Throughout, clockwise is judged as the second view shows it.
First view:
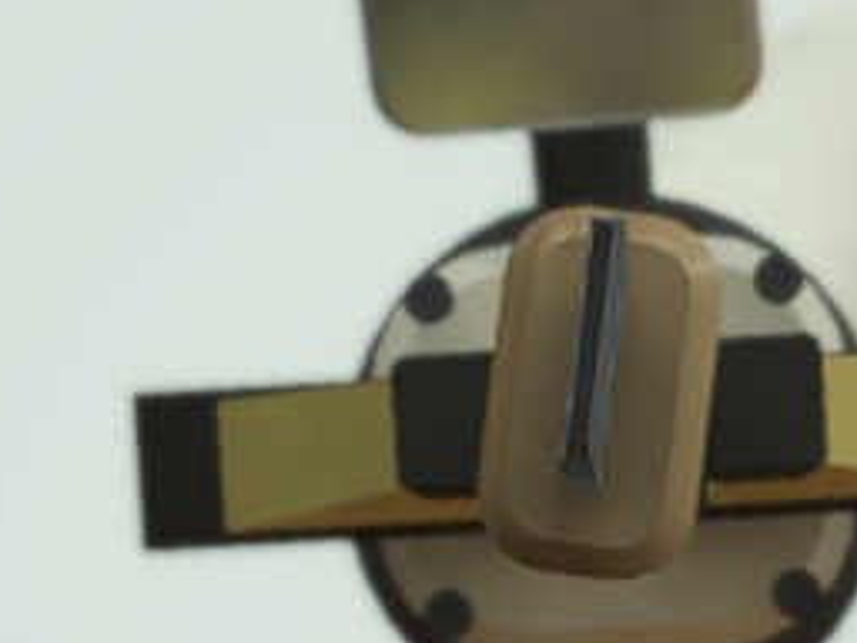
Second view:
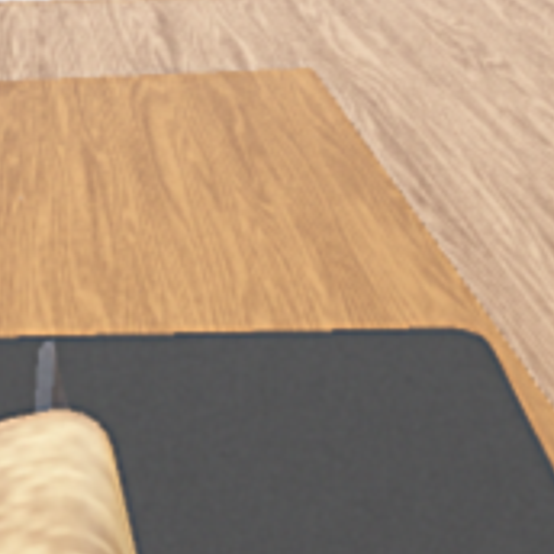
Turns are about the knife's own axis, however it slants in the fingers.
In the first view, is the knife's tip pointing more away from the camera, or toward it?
toward

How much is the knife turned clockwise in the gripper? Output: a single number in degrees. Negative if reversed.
-11

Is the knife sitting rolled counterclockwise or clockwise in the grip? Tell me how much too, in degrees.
counterclockwise, 11°
